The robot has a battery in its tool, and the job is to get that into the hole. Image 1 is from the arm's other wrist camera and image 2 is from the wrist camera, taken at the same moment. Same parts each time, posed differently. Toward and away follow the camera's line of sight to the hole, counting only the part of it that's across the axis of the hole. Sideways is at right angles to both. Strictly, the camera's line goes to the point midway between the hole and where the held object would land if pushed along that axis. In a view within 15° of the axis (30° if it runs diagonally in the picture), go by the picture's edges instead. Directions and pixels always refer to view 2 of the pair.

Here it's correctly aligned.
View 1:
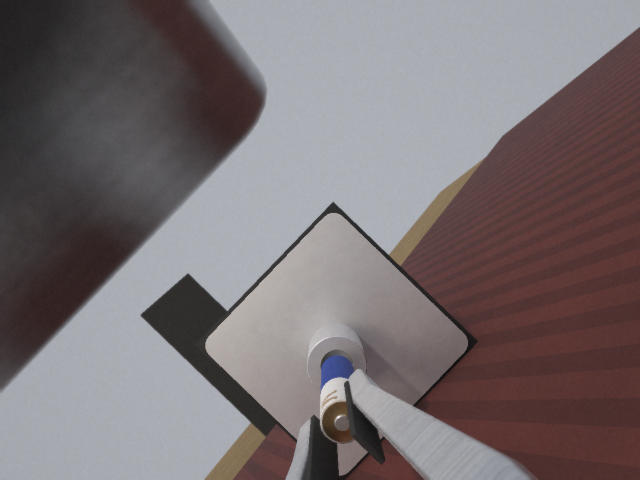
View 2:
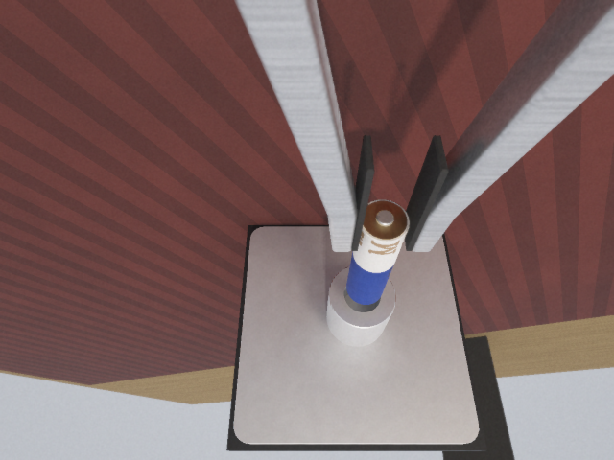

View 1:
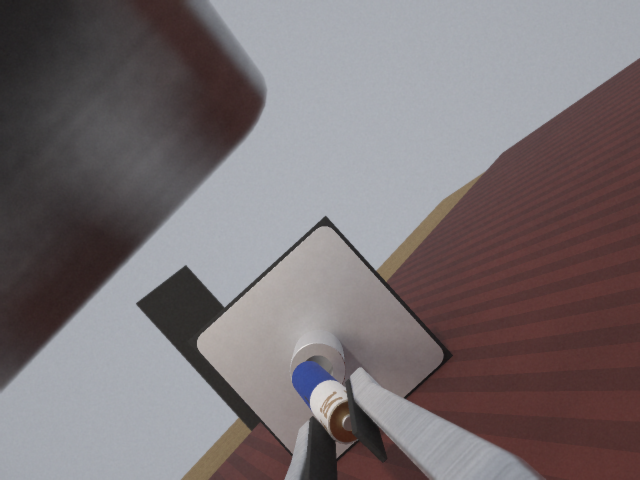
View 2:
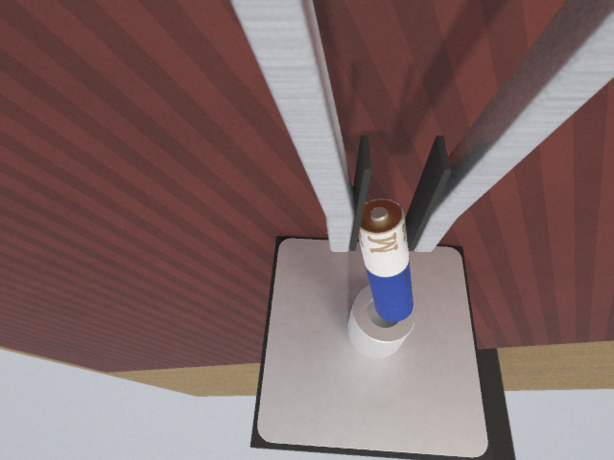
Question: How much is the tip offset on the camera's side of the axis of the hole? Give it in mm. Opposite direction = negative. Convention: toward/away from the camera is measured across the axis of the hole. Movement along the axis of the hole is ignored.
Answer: +5.4
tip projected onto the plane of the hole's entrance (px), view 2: (384, 324)

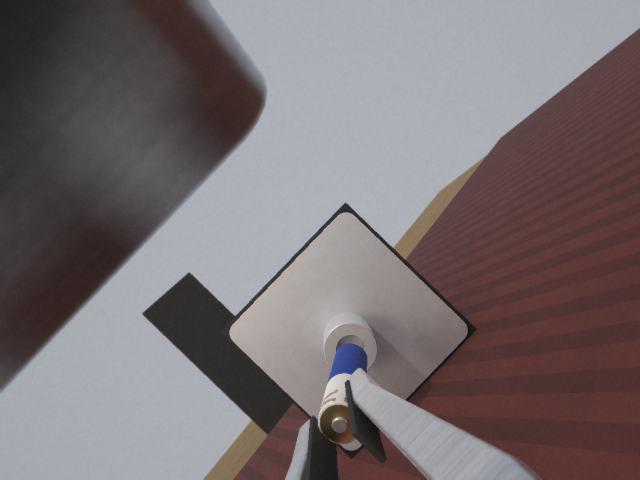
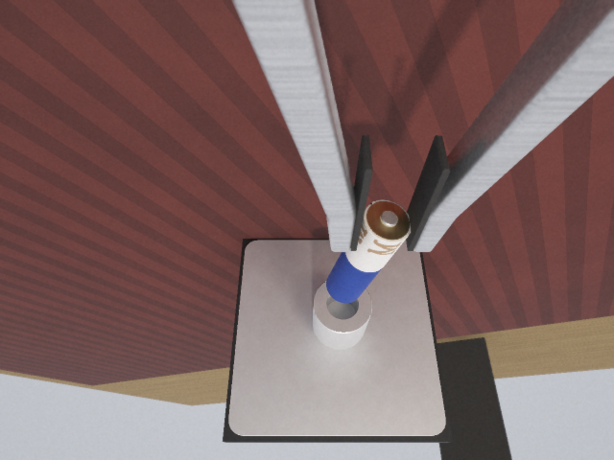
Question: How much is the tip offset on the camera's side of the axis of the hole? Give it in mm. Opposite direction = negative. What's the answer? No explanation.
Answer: +4.4
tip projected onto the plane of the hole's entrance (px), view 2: (339, 312)

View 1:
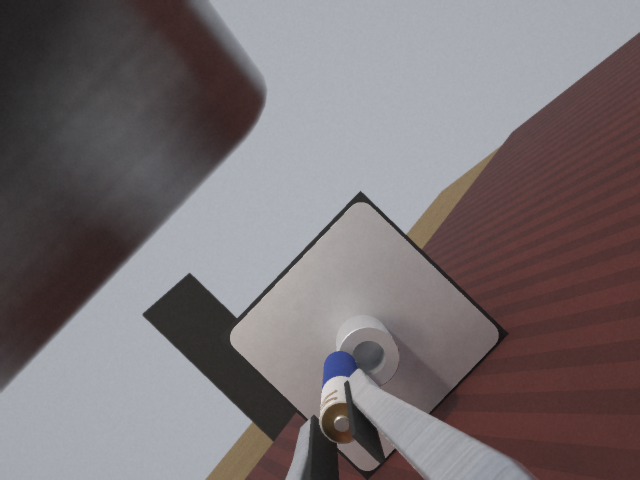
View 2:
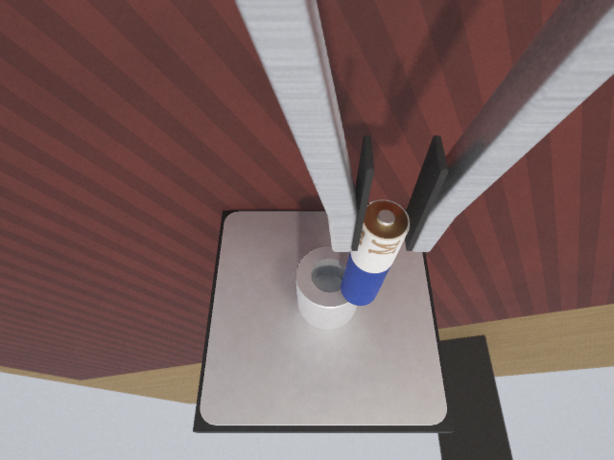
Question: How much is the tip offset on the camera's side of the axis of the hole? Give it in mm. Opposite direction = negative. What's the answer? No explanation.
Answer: +4.6
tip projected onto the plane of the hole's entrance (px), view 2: (358, 291)
